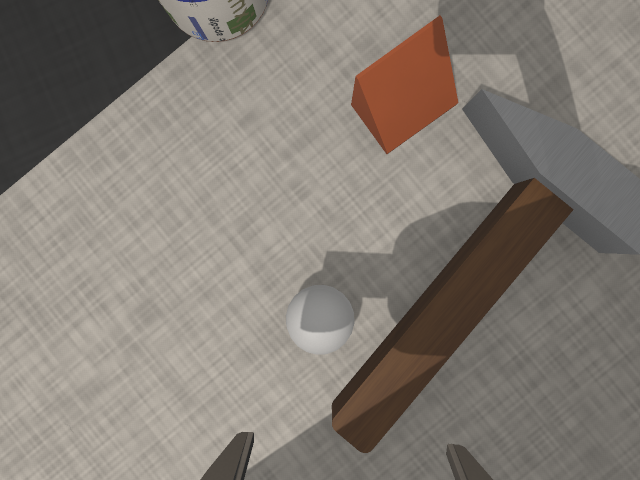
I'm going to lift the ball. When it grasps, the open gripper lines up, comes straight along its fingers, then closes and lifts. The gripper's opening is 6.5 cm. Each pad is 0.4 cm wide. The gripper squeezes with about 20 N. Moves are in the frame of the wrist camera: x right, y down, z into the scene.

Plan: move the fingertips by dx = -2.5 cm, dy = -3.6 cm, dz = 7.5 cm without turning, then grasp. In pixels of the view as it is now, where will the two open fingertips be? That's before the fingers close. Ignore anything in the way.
[230, 297] and [351, 303]

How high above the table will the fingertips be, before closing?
3.0 cm

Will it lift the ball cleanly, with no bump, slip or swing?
No
